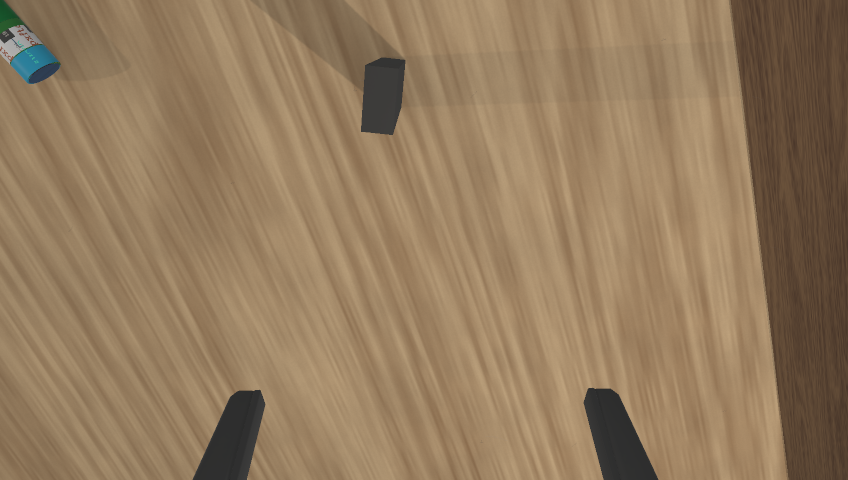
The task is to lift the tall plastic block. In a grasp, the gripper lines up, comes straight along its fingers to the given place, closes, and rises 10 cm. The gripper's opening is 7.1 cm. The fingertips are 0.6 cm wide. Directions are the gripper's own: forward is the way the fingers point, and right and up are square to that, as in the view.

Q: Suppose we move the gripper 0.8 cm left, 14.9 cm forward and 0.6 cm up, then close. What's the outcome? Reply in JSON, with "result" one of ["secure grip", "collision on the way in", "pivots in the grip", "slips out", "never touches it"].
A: {"result": "secure grip"}

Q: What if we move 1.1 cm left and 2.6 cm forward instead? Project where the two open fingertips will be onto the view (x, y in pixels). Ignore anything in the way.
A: (242, 307) and (518, 306)

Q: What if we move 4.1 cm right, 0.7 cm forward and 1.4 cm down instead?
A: (446, 403) and (733, 401)

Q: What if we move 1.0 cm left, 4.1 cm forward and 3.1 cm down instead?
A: (280, 340) and (506, 339)

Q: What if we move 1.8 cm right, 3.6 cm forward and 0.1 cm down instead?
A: (359, 284) and (621, 282)
